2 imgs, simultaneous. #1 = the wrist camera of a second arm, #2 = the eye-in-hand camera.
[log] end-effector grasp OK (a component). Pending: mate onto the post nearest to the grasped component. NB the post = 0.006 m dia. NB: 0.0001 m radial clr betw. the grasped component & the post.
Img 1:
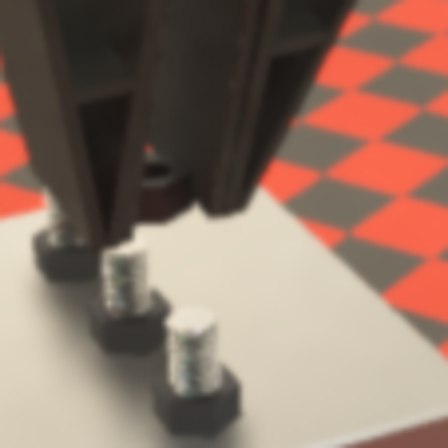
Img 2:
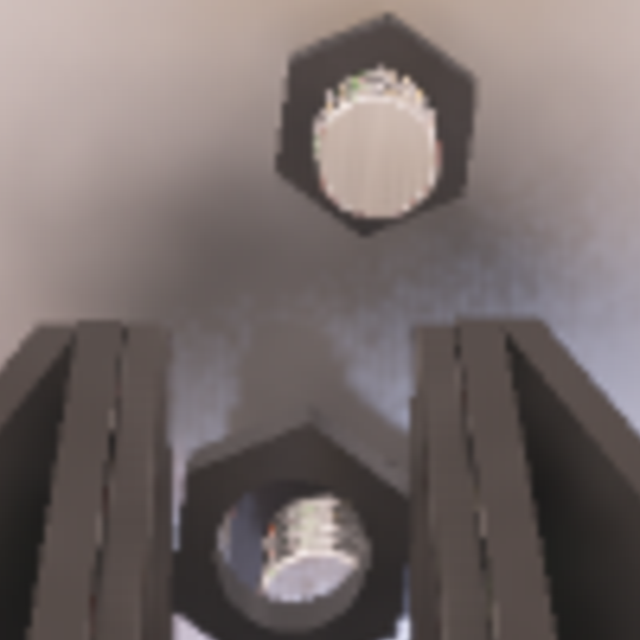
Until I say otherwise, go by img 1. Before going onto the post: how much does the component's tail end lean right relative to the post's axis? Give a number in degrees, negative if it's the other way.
-0.3
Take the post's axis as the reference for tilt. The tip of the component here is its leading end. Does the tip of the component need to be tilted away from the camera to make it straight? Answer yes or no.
yes
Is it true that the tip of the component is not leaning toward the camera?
No
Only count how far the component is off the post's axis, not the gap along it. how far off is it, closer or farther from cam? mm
farther, 6.1 mm
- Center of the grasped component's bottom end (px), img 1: x=148, y=211
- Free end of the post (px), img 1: x=191, y=318
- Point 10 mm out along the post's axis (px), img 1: x=187, y=244
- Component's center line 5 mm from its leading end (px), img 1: x=145, y=172
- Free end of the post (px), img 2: x=318, y=610
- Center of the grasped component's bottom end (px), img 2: x=291, y=528
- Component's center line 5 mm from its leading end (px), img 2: x=291, y=555
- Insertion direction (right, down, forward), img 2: [0.02, -0.09, 1.00]
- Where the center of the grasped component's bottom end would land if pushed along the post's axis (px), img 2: x=299, y=457
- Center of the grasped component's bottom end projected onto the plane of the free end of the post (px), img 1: x=154, y=296
